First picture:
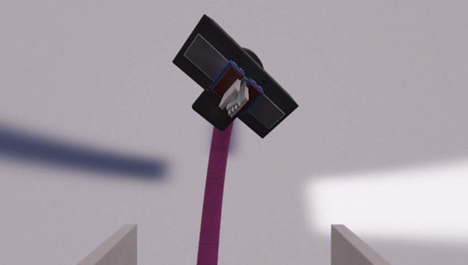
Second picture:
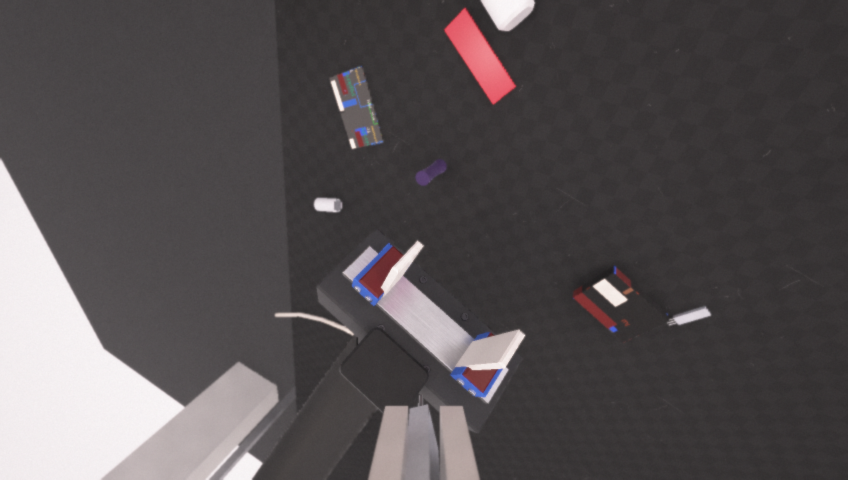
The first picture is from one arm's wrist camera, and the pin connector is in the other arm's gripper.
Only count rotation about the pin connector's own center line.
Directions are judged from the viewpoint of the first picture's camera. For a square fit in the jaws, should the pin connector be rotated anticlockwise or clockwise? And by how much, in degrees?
13° anticlockwise
